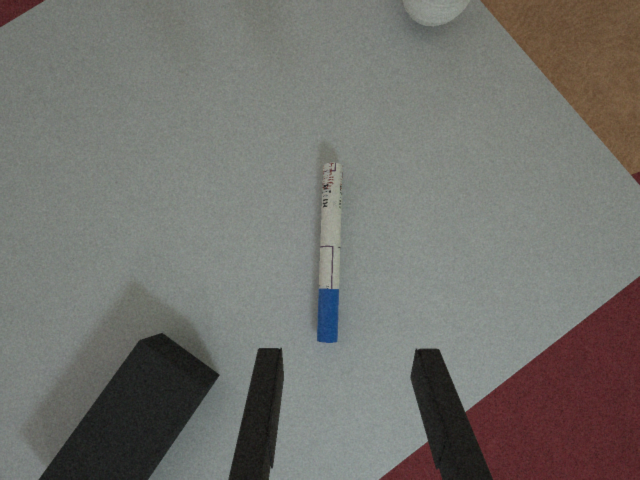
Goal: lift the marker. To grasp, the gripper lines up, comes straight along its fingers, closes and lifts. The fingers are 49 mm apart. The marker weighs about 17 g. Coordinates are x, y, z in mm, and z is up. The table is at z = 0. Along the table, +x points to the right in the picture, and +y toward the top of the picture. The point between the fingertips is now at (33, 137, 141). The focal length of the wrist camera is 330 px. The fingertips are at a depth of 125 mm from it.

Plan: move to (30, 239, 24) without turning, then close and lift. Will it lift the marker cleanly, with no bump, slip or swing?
No.

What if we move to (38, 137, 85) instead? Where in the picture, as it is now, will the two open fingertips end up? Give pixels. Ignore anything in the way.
(302, 337) and (392, 338)

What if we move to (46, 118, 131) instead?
(315, 406) and (438, 406)

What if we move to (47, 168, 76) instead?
(319, 281) and (403, 282)

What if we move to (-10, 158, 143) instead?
(170, 307) and (298, 307)

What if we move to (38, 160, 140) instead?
(297, 302) and (423, 303)

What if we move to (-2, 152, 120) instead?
(209, 318) and (319, 318)

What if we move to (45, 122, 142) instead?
(312, 406) and (445, 407)

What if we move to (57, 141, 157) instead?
(350, 364) and (498, 364)
